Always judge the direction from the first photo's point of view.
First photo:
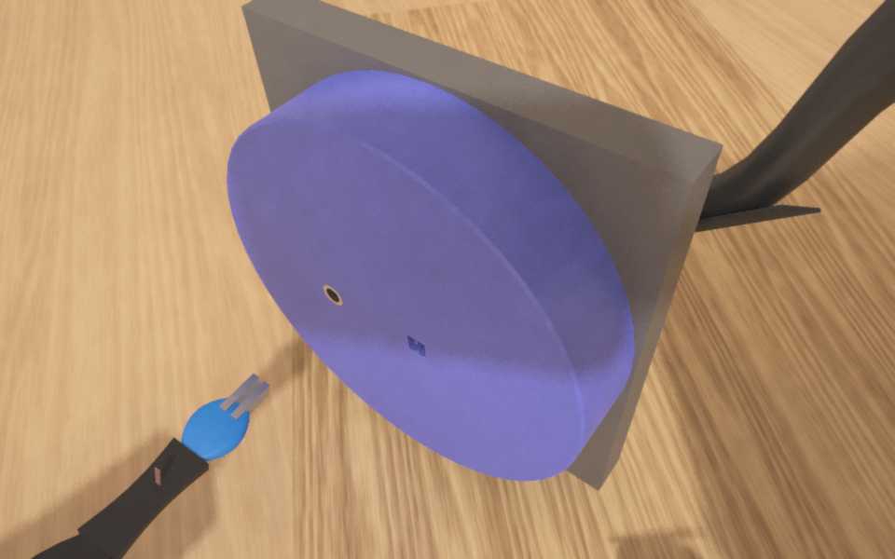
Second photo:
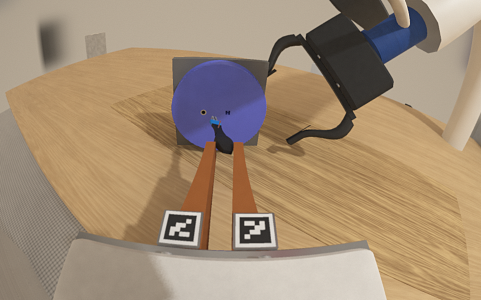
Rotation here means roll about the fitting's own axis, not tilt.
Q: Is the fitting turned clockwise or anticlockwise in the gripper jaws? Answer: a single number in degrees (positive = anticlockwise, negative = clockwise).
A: -19
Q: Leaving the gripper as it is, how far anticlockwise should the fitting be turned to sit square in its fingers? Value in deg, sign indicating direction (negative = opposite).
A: +19
